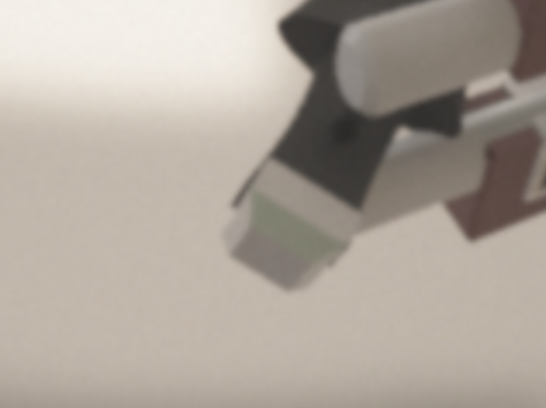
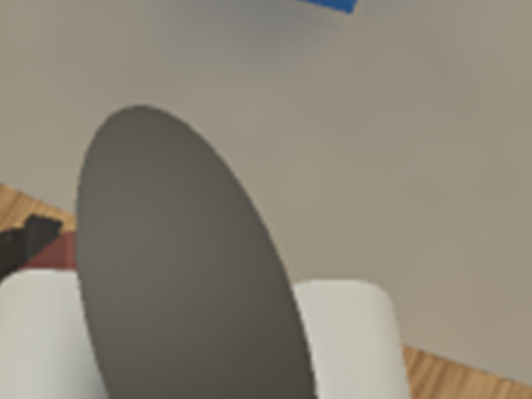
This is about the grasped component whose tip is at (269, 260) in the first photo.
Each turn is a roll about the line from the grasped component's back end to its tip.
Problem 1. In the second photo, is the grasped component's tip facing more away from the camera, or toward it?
Away

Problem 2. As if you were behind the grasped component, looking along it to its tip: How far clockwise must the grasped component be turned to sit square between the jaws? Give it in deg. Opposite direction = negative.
19
